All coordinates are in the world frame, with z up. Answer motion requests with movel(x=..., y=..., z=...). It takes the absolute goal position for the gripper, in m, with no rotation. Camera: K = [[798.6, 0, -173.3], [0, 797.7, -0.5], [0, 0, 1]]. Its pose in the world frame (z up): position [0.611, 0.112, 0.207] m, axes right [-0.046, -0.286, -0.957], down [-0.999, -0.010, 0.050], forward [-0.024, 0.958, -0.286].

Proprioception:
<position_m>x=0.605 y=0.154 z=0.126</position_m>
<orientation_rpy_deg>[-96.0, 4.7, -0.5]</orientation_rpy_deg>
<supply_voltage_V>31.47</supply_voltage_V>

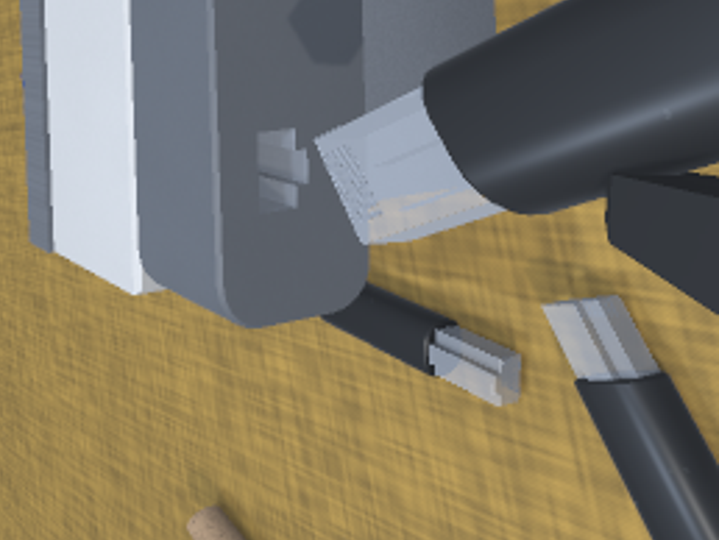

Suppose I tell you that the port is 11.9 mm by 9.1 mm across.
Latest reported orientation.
[-96.0, 4.7, -0.5]
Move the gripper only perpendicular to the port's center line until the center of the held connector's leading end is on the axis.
movel(x=0.599, y=0.154, z=0.109)
